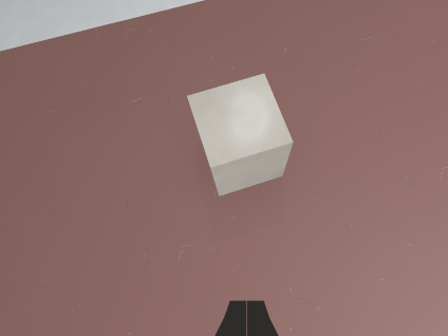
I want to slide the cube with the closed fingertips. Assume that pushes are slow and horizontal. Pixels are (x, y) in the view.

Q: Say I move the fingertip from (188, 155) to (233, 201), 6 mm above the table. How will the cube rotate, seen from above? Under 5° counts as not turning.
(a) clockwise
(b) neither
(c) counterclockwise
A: c
